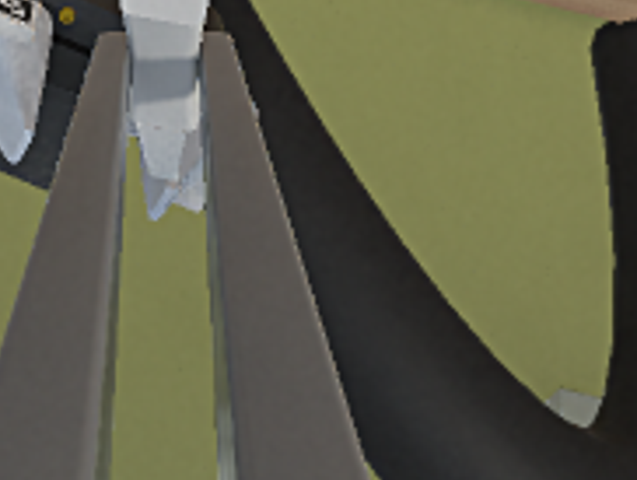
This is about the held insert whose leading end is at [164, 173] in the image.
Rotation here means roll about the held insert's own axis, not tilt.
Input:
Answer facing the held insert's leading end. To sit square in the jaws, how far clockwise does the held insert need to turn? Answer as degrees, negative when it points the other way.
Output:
+11

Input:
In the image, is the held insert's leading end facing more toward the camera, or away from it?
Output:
away

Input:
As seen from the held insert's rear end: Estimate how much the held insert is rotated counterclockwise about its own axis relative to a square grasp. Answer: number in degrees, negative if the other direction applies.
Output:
-11
